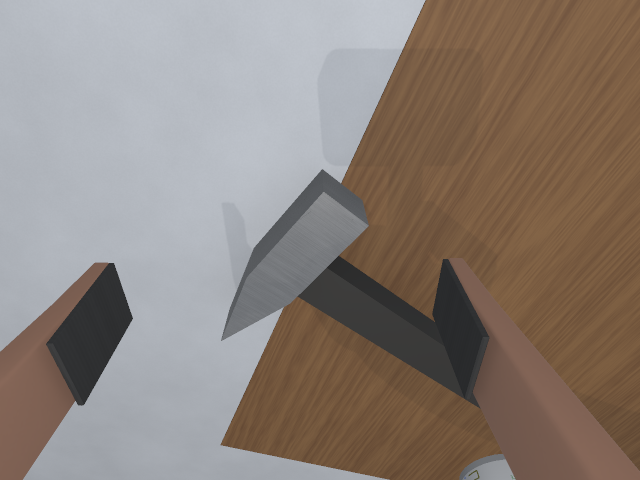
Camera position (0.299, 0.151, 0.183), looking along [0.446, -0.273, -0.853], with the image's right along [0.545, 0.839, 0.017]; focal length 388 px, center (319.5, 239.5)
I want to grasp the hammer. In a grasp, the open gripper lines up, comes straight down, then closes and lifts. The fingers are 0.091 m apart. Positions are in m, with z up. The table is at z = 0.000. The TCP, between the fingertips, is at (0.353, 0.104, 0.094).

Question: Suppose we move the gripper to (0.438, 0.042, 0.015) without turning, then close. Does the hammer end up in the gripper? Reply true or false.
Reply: false

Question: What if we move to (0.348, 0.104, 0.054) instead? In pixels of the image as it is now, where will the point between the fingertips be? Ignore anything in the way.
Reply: (280, 211)

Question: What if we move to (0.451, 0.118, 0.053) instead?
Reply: (430, 354)

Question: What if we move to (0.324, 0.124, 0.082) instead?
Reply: (279, 157)

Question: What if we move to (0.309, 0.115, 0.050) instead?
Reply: (238, 102)

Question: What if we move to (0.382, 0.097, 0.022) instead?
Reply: (314, 239)

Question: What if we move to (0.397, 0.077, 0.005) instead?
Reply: (299, 260)

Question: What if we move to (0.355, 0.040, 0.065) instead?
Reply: (158, 314)
